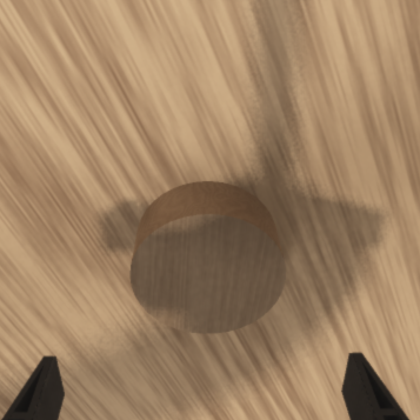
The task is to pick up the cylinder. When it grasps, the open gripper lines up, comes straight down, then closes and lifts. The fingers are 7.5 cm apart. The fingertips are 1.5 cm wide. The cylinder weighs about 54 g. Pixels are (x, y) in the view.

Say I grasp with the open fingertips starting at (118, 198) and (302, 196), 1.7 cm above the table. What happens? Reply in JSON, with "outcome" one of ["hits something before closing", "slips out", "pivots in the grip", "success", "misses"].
{"outcome": "slips out"}
